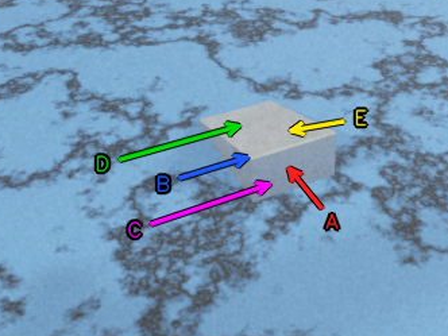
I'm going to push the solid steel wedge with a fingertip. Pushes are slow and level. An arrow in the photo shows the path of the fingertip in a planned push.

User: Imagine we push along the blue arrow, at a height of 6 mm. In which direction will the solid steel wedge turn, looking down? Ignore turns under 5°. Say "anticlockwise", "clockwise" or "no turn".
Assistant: no turn
